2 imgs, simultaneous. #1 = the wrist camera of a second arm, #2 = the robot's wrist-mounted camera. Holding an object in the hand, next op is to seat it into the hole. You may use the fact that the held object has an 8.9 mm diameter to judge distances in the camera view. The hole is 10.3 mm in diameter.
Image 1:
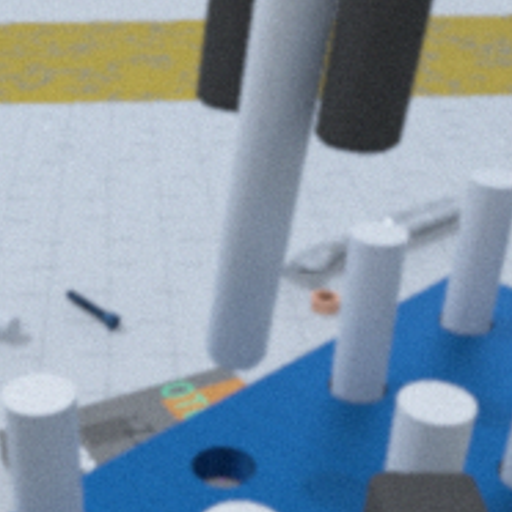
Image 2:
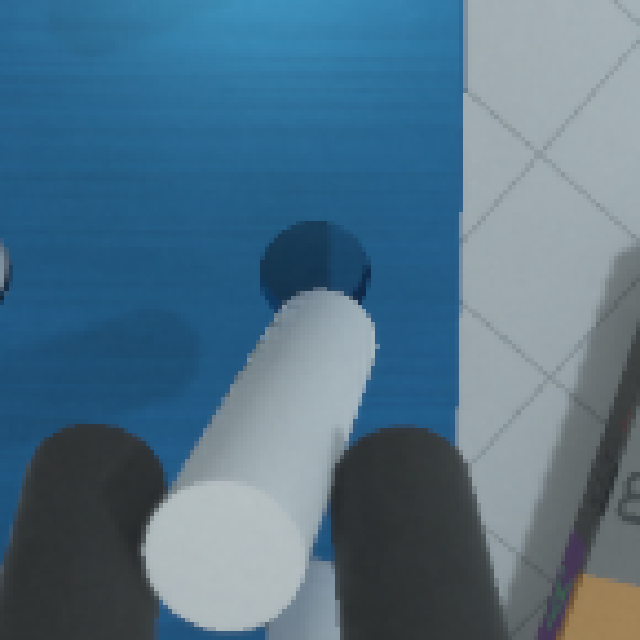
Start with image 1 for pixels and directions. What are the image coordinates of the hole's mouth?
(223, 466)
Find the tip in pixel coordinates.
(234, 353)
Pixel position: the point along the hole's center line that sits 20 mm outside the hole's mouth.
(229, 357)
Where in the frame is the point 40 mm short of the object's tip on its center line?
(281, 88)
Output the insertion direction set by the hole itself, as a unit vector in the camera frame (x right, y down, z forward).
[0.01, 0.82, 0.58]
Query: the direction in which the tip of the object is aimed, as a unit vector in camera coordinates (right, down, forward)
[-0.07, 0.74, 0.67]
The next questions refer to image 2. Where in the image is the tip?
(323, 340)
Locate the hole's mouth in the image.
(314, 274)
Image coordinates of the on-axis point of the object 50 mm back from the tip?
(231, 540)
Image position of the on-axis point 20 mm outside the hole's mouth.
(323, 325)
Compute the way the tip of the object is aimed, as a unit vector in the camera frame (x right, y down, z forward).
[0.10, -0.04, 0.99]
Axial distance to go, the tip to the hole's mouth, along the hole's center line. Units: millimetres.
20.2 mm
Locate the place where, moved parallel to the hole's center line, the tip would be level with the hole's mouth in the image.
(314, 286)
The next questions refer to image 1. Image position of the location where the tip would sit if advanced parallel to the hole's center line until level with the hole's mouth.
(228, 463)
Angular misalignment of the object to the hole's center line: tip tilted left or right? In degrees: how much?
Left, 5 deg
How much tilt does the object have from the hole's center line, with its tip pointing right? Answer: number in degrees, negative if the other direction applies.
-5
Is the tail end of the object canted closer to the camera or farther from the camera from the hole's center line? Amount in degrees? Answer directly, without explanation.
Closer, 6 deg
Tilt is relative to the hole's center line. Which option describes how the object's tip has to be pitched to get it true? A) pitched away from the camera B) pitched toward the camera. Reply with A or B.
B
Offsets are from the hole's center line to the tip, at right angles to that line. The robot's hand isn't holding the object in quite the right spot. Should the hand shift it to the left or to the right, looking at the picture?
It should shift it to the left.
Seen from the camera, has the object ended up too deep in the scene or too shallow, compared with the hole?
Too deep
